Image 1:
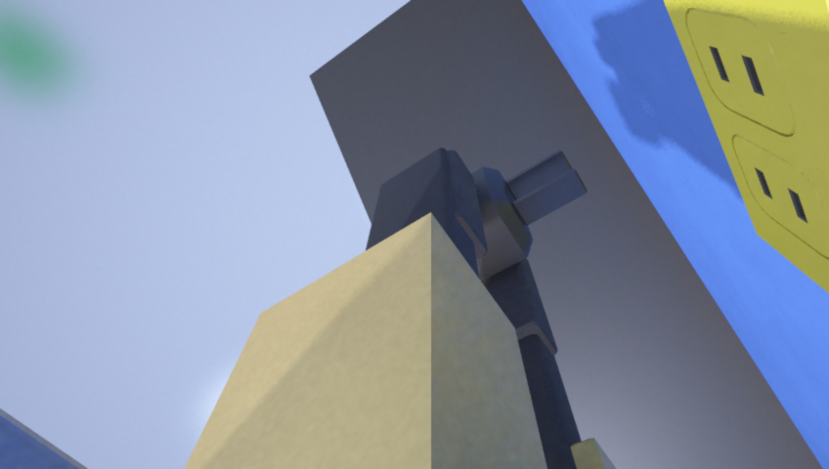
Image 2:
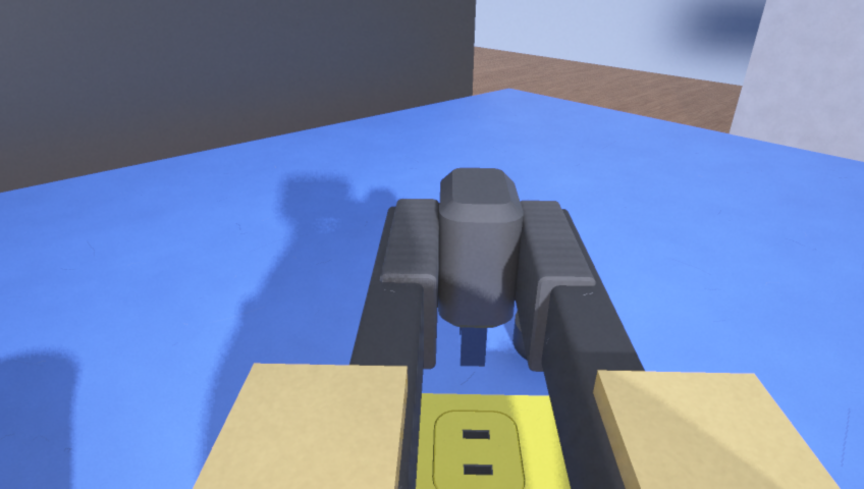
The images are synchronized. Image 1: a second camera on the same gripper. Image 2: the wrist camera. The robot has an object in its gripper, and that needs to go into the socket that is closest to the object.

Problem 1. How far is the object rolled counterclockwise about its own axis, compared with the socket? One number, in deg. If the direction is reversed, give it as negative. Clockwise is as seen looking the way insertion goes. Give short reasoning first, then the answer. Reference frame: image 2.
Across its tip, its midline runs from (459, 349) to (483, 349)
Matched to the socket, that would run from (459, 349) to (483, 349)
So it's rolled about 0°
Answer: 0

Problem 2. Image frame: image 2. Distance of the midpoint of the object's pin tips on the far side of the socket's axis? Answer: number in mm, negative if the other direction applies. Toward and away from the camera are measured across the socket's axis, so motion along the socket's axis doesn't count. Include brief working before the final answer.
Image 2: tip at (471, 349), socket at (477, 451)
Image 1: tip at (574, 169), socket at (735, 69)
Let g be the gap along the axis, d the offset away from image 2's camera, and s the offset to the right in image 2
s ≈ -3.2 mm
In image 2 it looks 25.2 mm out along the axis: 0.65 g + 0.76 d + 0.01 s = 25.2
In image 1 it looks 35.4 mm out along the axis: 0.94 g + 0.29 d - 0.16 s = 35.4
Solving: g = 36.5 mm, d = 2.0 mm
Answer: 2.0
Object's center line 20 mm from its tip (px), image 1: (497, 212)
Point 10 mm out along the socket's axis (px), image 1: (686, 97)
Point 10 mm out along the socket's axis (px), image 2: (478, 427)
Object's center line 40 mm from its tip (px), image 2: (478, 212)
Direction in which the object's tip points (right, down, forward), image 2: [-0.01, 0.88, 0.48]
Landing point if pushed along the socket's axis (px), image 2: (466, 444)
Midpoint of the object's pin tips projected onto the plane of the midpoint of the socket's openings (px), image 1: (733, 79)
